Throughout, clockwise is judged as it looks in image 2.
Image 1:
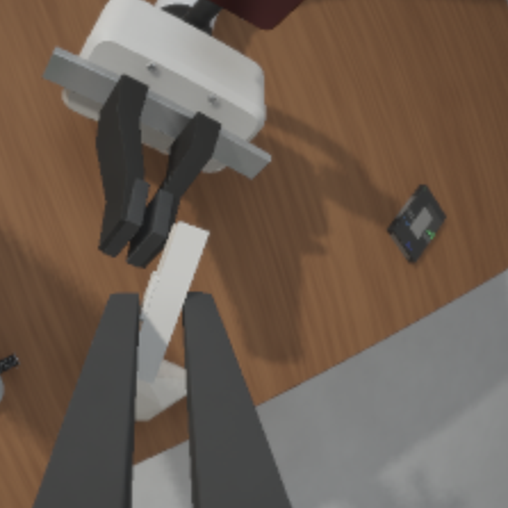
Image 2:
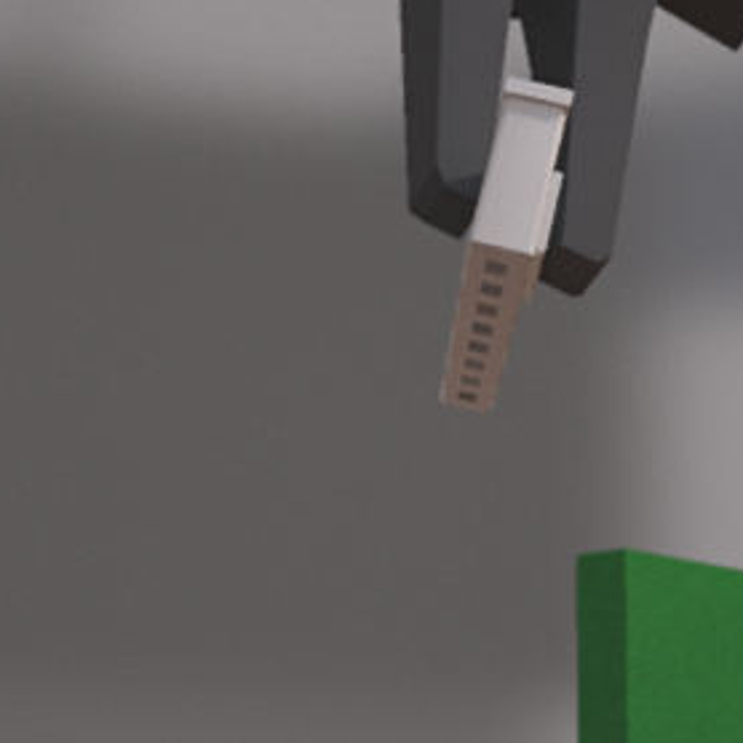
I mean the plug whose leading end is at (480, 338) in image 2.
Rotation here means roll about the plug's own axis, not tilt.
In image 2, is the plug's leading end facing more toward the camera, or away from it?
toward
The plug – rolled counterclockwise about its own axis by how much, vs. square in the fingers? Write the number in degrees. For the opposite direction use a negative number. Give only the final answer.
20
